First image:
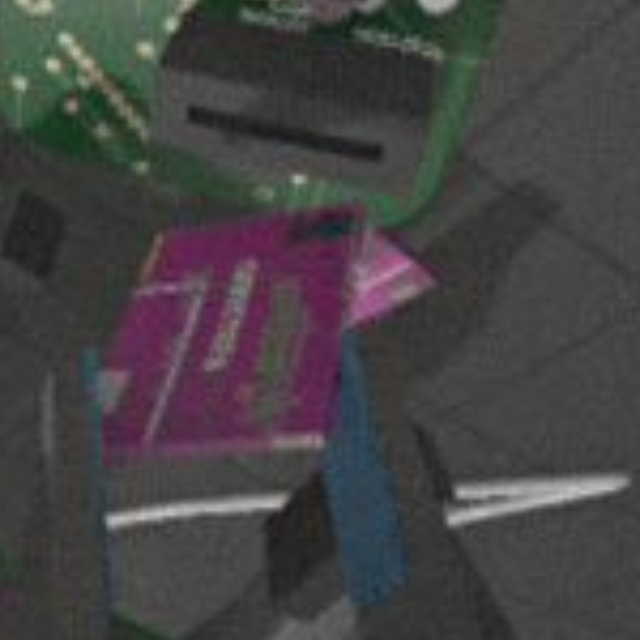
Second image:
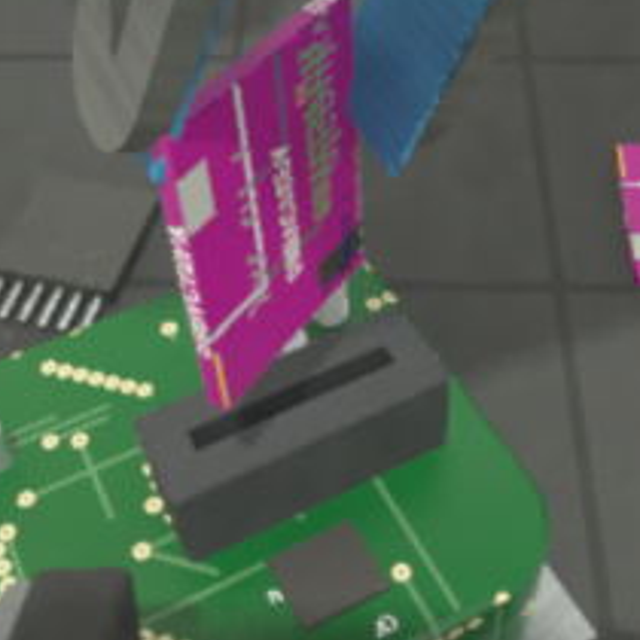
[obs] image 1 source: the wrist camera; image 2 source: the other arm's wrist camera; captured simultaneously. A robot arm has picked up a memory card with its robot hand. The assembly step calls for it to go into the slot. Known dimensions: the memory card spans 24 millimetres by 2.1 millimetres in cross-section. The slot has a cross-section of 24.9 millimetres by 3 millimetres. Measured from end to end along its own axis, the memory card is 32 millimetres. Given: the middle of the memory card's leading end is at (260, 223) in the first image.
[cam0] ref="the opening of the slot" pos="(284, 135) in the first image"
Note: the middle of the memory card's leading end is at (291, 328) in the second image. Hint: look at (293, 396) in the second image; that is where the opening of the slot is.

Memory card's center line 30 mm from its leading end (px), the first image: (197, 431)
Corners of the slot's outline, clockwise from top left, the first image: (188, 103), (386, 145), (380, 164), (185, 122)
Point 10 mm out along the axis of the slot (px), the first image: (270, 188)
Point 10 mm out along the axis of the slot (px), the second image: (286, 340)
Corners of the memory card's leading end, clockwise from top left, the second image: (347, 254), (364, 261), (226, 413), (209, 403)
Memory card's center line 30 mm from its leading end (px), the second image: (258, 76)
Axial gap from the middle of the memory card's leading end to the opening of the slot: 0.0140 m
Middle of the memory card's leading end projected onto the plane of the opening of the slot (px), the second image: (301, 408)
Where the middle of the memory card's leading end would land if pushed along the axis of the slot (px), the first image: (282, 147)

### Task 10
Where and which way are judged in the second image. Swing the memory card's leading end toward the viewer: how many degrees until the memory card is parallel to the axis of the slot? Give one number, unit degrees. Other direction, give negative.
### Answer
-3

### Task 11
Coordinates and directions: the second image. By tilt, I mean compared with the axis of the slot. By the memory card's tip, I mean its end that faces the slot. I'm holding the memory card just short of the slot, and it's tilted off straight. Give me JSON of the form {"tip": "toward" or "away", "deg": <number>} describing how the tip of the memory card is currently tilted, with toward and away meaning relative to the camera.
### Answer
{"tip": "toward", "deg": 3}

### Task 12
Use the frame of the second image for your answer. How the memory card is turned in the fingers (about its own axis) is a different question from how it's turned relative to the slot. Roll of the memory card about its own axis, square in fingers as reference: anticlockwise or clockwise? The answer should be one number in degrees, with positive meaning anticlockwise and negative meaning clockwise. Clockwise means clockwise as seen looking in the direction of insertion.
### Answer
26

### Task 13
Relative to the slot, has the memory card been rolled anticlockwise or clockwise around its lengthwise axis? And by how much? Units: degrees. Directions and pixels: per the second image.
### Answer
Anticlockwise, 29°

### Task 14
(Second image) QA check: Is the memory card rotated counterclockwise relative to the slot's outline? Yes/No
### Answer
Yes

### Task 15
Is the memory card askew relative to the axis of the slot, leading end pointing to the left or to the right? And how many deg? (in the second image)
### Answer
0°

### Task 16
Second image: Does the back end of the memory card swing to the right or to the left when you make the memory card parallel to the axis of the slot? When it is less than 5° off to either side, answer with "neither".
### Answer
neither

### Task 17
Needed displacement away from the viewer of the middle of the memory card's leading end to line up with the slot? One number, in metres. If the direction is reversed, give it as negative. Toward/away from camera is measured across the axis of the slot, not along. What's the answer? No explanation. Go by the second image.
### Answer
0.0019

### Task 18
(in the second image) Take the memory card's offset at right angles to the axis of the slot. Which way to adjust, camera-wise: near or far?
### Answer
Far.

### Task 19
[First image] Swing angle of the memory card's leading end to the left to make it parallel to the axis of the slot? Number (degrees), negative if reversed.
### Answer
-1

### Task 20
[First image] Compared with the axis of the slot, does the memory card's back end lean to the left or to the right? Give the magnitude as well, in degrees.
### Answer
Right, 1°
